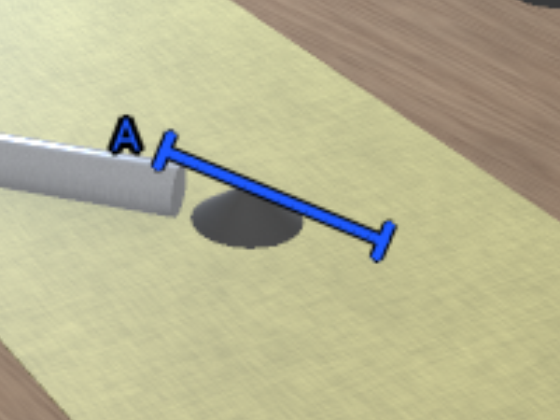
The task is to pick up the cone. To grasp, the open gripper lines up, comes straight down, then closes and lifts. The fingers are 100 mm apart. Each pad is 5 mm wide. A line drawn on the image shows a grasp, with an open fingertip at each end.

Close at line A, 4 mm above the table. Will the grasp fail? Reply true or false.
true
